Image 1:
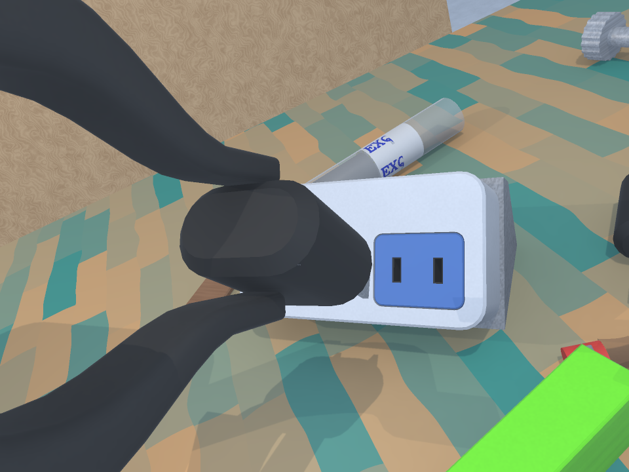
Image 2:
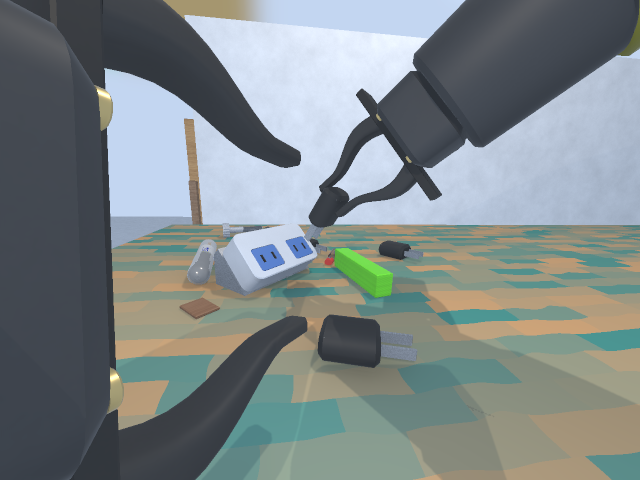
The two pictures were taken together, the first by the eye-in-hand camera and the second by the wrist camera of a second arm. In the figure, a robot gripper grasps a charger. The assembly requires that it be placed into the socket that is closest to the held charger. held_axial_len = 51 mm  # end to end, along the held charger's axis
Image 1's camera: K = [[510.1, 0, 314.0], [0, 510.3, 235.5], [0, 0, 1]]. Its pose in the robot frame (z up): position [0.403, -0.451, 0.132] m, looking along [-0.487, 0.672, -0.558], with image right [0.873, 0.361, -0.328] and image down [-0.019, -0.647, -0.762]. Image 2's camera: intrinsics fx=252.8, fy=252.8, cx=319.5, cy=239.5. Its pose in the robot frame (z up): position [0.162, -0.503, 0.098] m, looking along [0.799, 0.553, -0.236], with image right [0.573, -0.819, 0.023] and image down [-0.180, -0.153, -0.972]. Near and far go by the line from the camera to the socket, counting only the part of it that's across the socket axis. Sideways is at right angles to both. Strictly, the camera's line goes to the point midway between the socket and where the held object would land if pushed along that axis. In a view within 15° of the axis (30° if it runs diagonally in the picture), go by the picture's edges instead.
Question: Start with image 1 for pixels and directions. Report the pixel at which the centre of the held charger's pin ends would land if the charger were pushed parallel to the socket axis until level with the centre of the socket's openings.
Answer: (381, 285)
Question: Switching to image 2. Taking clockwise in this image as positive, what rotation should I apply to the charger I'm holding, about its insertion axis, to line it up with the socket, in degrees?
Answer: +2°
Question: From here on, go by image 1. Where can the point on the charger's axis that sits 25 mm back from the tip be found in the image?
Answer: (302, 262)
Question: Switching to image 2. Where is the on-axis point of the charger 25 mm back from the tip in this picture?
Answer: (323, 216)
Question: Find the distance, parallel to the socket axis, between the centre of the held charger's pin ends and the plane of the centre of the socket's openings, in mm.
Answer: 26 mm
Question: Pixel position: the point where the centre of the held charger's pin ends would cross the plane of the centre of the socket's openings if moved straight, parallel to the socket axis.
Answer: (294, 253)
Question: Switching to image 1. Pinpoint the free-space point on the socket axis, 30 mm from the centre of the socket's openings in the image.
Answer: (379, 269)
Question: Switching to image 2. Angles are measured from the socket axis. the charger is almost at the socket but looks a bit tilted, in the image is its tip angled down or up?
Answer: its tip is angled down.
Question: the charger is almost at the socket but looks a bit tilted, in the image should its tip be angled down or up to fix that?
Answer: its tip should be angled up.
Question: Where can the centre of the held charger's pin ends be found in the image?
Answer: (310, 238)
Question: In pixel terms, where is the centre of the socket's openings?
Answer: (299, 246)
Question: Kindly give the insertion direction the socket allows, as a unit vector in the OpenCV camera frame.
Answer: [-0.60, 0.56, 0.56]
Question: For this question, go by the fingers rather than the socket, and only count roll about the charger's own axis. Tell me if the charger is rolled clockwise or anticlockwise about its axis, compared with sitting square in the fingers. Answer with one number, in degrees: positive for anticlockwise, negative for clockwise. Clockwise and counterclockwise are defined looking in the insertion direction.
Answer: 1
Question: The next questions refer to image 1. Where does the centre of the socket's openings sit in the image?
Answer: (416, 270)
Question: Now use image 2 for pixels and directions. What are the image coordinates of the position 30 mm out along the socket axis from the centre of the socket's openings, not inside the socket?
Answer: (317, 229)
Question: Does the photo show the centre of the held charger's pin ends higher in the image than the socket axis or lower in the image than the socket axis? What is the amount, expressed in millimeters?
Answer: 1 mm lower
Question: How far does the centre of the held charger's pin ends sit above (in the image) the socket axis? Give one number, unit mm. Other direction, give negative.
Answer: -1
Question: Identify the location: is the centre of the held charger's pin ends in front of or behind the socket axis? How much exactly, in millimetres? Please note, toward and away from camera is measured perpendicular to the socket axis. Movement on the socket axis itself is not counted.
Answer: 12 mm in front
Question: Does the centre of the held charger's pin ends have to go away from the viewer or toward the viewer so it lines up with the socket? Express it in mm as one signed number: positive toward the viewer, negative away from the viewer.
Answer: -12
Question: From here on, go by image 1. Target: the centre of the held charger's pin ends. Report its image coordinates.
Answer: (344, 287)
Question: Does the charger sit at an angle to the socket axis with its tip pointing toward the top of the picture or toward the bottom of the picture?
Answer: down
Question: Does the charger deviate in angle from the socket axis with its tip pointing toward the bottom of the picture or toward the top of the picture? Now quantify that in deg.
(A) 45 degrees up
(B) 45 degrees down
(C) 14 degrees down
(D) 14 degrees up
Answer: C
